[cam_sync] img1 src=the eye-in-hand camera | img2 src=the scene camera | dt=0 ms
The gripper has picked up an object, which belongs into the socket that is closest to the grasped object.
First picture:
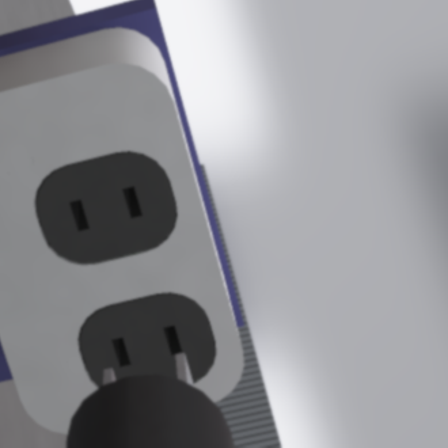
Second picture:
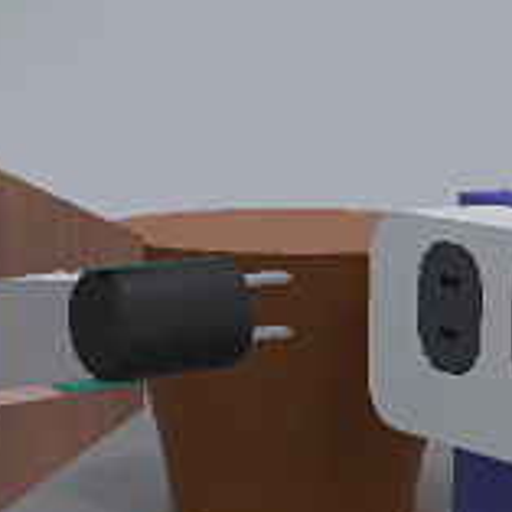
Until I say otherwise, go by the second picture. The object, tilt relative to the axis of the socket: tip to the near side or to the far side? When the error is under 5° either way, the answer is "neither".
neither
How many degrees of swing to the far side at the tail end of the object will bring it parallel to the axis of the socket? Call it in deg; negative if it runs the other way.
0
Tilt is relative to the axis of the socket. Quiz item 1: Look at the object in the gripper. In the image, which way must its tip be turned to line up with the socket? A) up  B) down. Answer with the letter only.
B
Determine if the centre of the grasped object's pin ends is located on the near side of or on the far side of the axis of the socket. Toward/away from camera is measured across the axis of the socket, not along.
near side
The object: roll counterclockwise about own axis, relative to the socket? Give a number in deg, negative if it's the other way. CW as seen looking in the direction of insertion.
0
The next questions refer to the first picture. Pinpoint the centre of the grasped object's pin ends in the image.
(148, 375)
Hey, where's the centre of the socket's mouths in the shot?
(105, 209)
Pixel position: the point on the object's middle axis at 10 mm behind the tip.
(150, 418)
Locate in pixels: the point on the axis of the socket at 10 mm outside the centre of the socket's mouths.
(106, 231)
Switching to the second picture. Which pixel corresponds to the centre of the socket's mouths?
(449, 308)
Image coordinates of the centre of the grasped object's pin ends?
(285, 303)
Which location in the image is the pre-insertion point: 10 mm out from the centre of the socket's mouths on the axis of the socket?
(415, 311)
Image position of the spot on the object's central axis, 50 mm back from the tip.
(94, 325)
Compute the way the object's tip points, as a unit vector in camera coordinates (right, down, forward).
[0.88, -0.10, 0.46]
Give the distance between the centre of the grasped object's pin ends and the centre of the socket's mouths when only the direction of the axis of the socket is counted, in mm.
51.0 mm
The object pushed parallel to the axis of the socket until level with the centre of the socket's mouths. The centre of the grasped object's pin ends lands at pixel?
(464, 288)
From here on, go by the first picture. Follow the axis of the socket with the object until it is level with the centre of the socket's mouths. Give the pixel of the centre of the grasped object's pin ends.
(135, 226)
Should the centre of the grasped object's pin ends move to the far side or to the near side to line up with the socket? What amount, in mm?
near side, 4.6 mm
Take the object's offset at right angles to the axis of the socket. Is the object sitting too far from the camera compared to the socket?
Yes
